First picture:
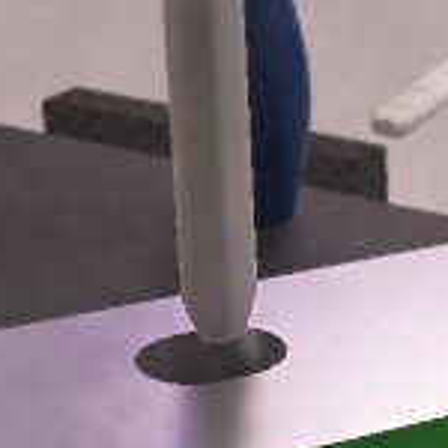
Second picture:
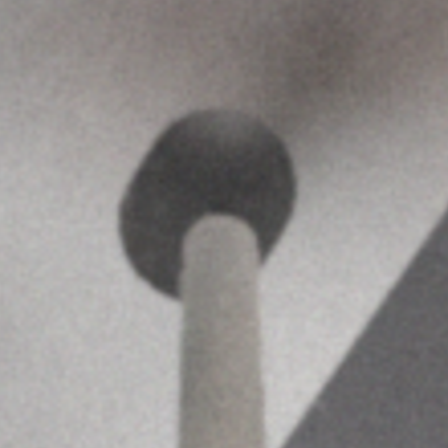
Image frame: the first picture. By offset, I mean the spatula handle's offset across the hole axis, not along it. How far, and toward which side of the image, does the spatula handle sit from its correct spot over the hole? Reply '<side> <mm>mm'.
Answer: right 1.1mm

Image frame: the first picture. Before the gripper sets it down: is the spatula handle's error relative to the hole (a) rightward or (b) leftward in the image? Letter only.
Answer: a

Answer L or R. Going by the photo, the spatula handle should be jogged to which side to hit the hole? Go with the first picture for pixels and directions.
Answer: L

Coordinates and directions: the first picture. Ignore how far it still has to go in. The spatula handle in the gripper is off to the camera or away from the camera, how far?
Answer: Away from the camera, 3.2 mm.

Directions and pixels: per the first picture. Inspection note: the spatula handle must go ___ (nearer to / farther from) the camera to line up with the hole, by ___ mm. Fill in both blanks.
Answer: Nearer to, 3.2 mm

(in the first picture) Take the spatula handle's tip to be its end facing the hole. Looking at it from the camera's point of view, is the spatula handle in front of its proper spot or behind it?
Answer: behind

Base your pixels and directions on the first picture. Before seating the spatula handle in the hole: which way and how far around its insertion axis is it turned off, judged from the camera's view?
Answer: counterclockwise 33.6°

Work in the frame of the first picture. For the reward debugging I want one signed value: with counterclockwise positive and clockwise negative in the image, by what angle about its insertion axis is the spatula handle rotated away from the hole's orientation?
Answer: 33.6°

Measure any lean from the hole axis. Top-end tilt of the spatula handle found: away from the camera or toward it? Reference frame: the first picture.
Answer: The top end is tilted 6.3° away from the camera.

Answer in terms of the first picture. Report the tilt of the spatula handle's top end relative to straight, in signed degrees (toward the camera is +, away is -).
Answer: -6.3°
